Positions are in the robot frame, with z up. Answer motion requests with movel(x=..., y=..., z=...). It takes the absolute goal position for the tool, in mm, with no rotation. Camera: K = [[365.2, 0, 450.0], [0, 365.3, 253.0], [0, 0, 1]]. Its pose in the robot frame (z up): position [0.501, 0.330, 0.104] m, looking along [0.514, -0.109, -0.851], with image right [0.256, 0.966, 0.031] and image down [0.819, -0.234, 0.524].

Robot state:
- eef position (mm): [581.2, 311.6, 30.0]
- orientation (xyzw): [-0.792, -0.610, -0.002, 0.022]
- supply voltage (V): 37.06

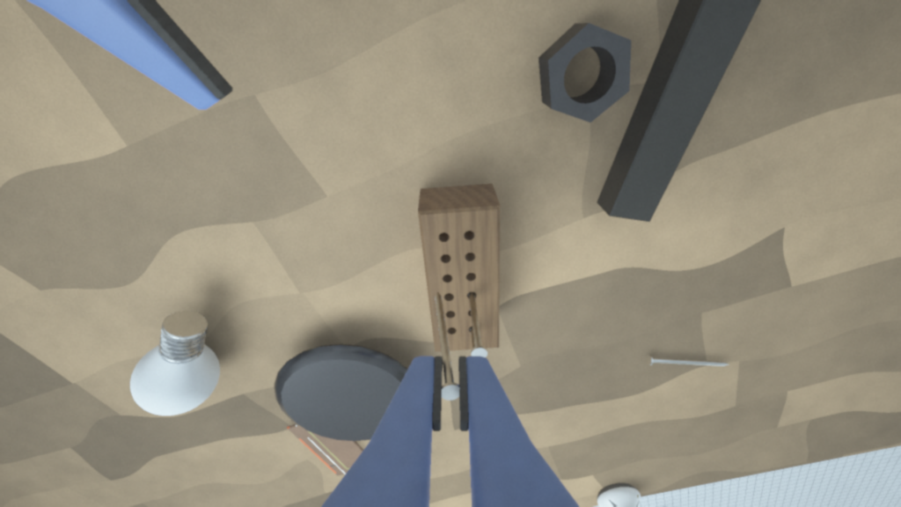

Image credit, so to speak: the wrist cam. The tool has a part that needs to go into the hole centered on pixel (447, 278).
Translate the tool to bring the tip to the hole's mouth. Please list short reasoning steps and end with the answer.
Now at [581.2, 311.6, 30.0]
Move by [0.9, 3.8, -8.4]
x: 581.2 + 0.9 = 582.1
y: 311.6 + 3.8 = 315.4
z: 30.0 - 8.4 = 21.6
=> movel(x=582.1, y=315.4, z=21.6)

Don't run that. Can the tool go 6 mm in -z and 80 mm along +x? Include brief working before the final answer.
Now at [581.2, 311.6, 30.0]
Move by [80.0, 0.0, -6.0]
x: 581.2 + 80.0 = 661.2
y: 311.6 + 0.0 = 311.6
z: 30.0 - 6.0 = 24.0
=> movel(x=661.2, y=311.6, z=24.0)
